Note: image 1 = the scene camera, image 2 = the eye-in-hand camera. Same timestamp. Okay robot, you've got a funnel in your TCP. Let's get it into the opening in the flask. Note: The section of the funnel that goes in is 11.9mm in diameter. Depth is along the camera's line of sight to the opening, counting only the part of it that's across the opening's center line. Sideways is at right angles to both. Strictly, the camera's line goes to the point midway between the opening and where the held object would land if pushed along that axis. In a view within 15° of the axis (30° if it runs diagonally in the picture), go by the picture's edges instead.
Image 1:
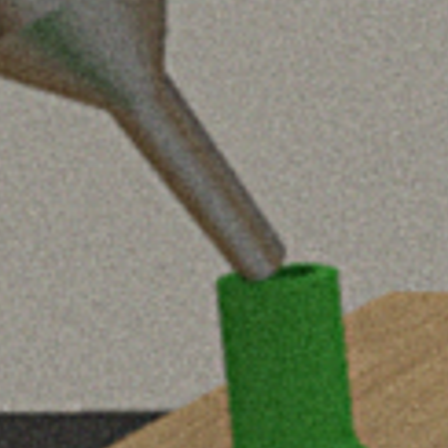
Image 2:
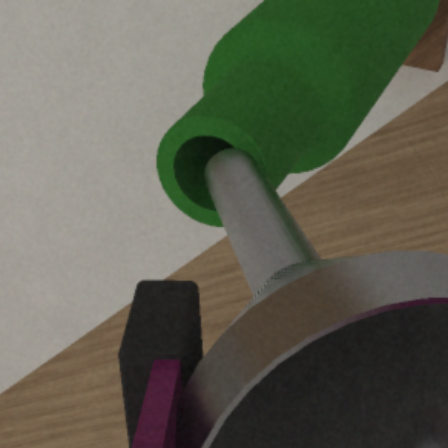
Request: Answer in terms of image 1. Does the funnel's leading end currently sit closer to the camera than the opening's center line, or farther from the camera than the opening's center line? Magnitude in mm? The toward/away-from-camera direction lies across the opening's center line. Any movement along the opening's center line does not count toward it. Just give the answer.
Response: 4.7 mm closer
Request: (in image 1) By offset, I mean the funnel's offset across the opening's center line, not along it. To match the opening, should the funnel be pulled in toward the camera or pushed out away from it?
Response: Pushed out
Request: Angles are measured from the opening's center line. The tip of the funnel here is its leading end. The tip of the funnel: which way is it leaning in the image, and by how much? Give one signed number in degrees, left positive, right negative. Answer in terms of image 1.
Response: -26°
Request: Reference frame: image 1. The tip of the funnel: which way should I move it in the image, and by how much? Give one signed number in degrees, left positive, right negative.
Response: 26°
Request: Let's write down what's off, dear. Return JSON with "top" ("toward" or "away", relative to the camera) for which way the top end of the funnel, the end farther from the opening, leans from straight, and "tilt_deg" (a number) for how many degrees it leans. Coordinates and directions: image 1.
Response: {"top": "toward", "tilt_deg": 23}
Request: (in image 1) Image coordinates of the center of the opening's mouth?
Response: (276, 273)
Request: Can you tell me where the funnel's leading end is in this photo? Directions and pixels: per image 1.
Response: (263, 263)
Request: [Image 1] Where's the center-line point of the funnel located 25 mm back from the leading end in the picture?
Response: (184, 156)
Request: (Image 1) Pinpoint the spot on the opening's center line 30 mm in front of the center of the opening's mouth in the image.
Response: (258, 101)
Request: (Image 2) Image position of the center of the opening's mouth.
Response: (211, 173)
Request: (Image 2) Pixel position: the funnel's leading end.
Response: (231, 173)
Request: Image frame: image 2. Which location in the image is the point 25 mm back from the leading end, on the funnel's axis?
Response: (270, 245)
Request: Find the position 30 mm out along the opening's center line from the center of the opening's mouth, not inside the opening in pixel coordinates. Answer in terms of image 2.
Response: (141, 252)
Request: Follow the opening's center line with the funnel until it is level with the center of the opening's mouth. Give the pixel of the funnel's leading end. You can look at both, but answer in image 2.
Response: (236, 166)
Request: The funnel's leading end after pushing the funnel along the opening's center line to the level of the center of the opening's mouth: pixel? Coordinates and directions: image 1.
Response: (264, 279)
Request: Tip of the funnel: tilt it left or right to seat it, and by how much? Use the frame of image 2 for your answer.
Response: Right by 28°
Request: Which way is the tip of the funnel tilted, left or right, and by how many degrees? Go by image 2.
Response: Left, 28 degrees
